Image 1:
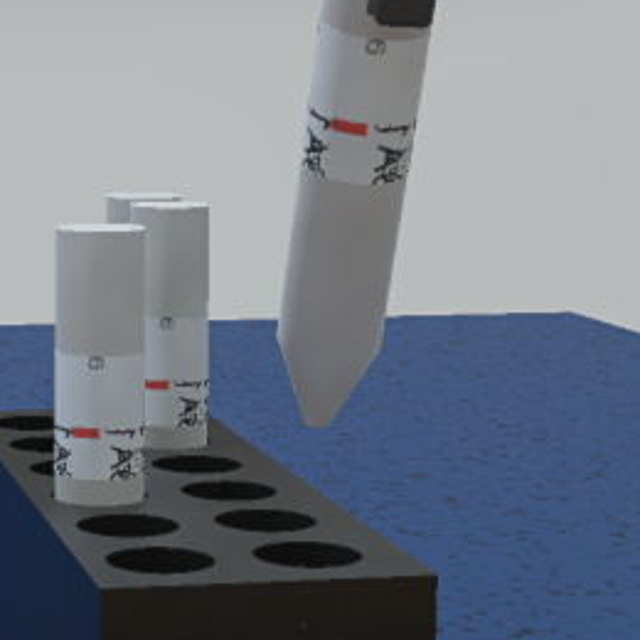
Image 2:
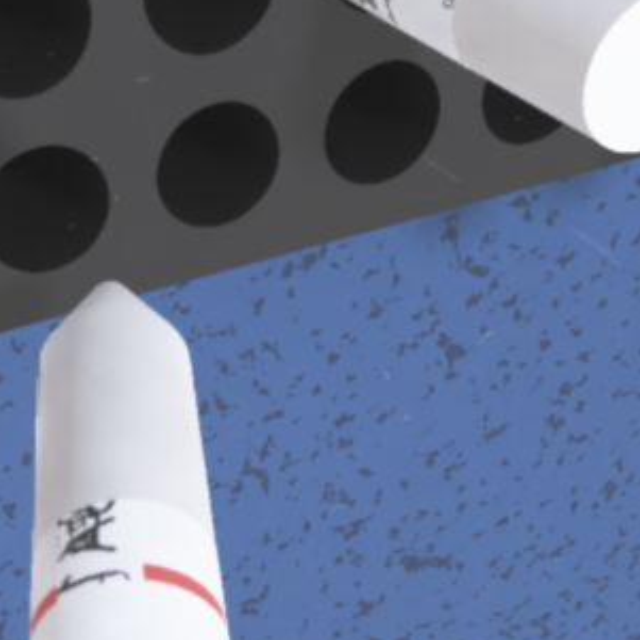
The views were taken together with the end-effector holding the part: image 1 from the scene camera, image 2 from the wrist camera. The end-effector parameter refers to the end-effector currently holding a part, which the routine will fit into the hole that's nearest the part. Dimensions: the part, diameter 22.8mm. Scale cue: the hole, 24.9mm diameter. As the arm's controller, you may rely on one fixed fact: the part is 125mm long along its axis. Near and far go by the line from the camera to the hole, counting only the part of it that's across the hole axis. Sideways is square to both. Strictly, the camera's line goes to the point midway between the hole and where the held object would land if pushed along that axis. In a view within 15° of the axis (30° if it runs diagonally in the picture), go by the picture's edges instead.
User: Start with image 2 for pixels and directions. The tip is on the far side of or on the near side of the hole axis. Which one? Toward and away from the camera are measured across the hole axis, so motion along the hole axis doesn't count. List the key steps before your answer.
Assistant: Image 2: tip at (110, 296), hole at (45, 210)
Image 1: tip at (316, 421), hole at (307, 554)
Let g be the gap along the axis, d the offset away from image 2's camera, and s the offset to the right in image 2
s ≈ 0.3 mm
In image 2 it looks 17.3 mm out along the axis: 0.51 g + 0.86 d = 17.3
In image 1 it looks 29.8 mm out along the axis: 0.97 g + 0.16 d + 0.18 s = 29.8
Solving: g = 30.3 mm, d = 2.1 mm
=> far side

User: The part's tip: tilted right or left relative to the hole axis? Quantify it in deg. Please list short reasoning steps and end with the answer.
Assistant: Tip at (110, 296)
50 mm back along its center line: (121, 501)
If it were straight, that would be at (240, 473)
The difference has a component of 111.7 px left
At about 7.61 px/mm, that's 111.7 / 7.61 = 14.7 mm
Its rear end leans asin(14.7 / 50) = 17° that way, so its tip points right
=> right, 17 degrees
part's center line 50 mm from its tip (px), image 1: (346, 218)
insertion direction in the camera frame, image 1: [0.00, 0.99, 0.13]
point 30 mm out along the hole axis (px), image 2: (101, 287)
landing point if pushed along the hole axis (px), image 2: (52, 218)
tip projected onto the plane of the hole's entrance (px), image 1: (313, 552)
